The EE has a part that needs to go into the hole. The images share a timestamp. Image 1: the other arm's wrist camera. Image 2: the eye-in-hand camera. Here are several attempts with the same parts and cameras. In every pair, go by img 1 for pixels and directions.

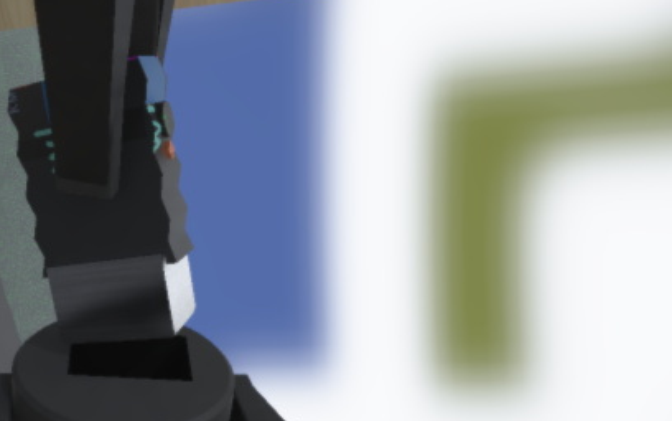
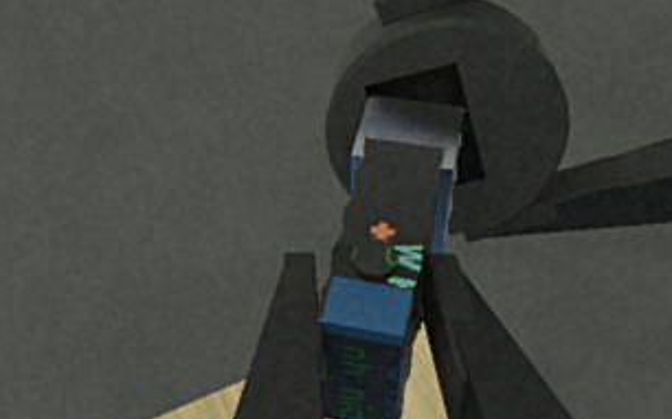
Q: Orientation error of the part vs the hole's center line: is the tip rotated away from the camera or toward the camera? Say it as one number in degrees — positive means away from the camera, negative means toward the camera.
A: -14
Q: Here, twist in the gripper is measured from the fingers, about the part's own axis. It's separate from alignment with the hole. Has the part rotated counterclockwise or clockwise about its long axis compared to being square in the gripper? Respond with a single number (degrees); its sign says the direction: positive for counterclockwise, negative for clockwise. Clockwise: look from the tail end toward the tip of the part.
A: 3
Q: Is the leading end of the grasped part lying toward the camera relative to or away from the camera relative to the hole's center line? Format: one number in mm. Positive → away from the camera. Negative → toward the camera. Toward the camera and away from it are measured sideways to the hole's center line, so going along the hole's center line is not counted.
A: 3
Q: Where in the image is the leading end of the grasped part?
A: [129, 328]

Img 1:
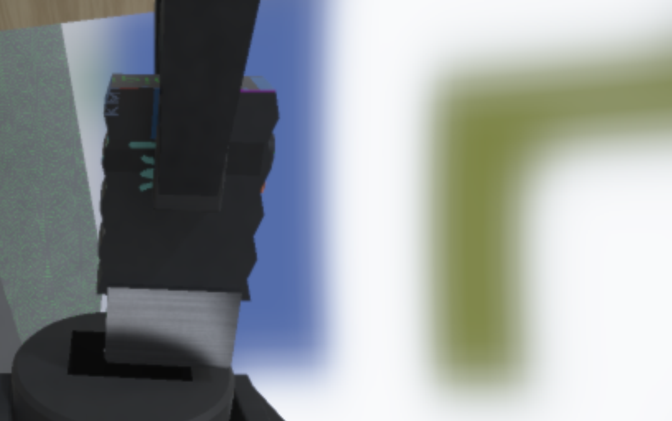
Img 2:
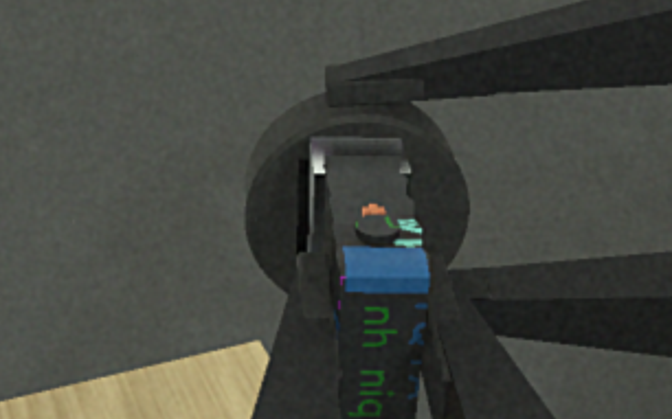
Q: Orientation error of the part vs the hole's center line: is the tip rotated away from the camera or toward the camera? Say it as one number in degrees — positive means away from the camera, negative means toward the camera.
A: -1
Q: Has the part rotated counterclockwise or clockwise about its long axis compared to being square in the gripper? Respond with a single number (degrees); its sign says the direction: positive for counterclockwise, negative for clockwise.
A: 0
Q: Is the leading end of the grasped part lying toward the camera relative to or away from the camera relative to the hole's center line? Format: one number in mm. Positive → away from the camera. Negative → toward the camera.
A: -1
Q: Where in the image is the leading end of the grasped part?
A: [164, 344]

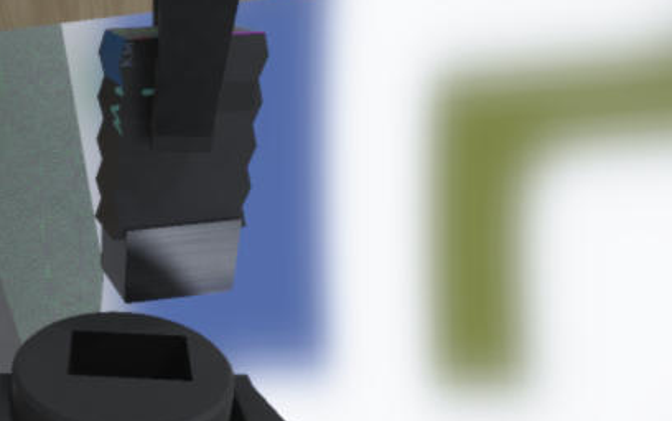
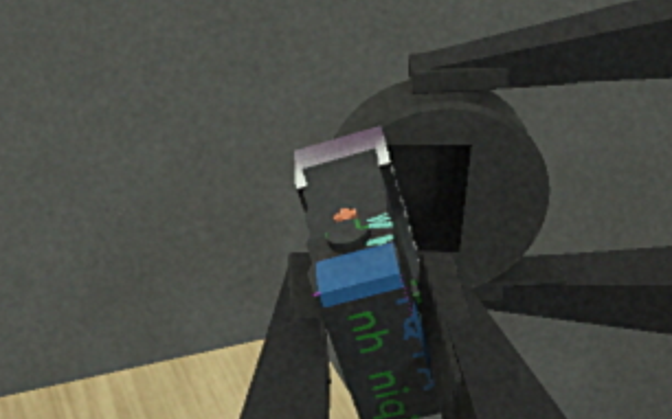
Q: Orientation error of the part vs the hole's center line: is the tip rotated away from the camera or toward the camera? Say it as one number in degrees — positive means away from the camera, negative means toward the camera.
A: 0
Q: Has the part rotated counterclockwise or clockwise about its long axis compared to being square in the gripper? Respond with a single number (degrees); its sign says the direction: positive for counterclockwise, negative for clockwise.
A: 18
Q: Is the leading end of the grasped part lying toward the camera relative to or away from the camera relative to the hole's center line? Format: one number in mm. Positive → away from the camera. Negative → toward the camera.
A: 19
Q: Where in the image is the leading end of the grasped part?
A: [164, 281]

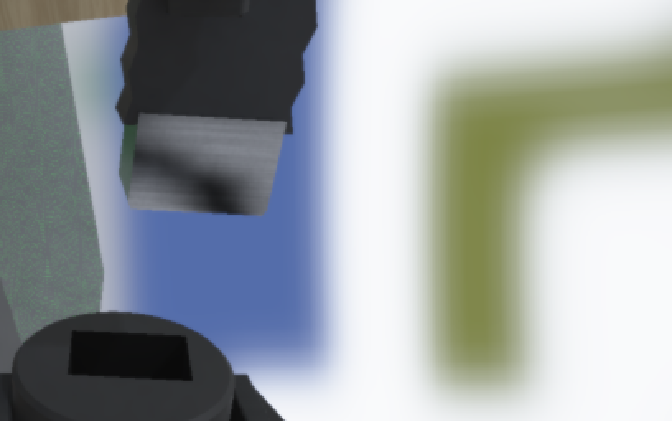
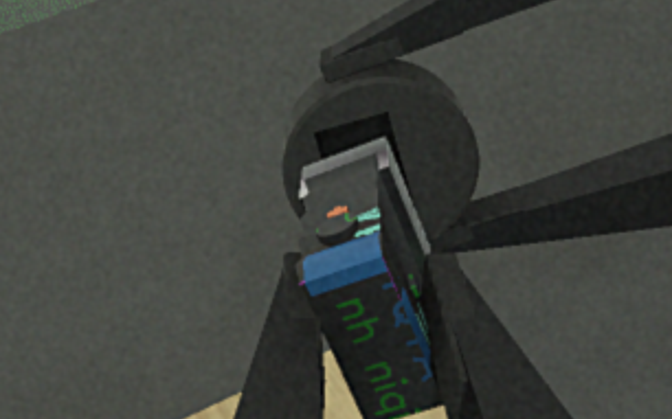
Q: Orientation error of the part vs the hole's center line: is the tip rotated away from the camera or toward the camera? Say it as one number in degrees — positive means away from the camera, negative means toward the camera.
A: -2
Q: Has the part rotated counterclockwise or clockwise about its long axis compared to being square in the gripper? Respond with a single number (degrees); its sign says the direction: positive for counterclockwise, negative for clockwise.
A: 23
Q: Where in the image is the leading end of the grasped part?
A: [187, 197]

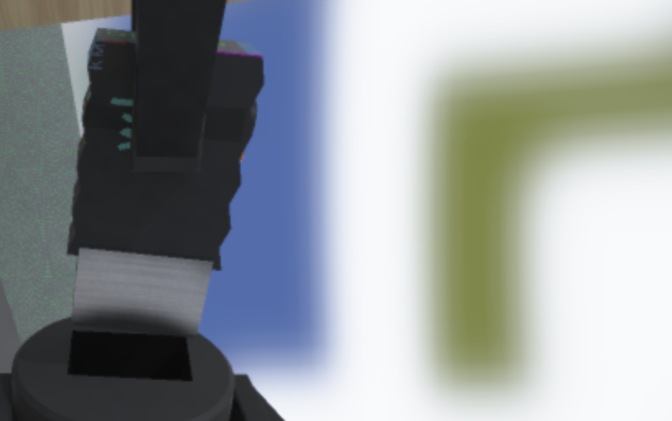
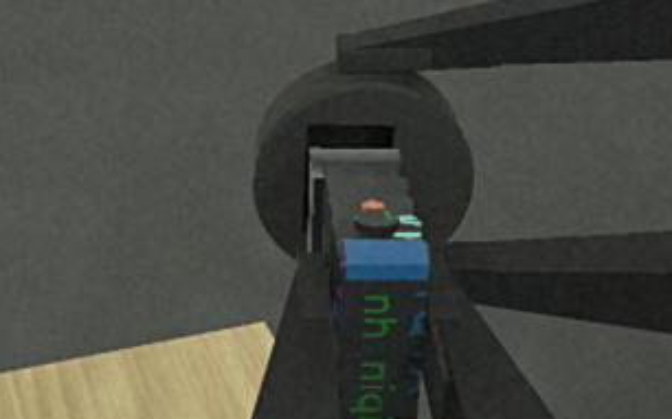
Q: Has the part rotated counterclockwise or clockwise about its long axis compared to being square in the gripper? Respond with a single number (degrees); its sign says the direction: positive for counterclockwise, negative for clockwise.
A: 0
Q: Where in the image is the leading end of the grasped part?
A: [131, 311]
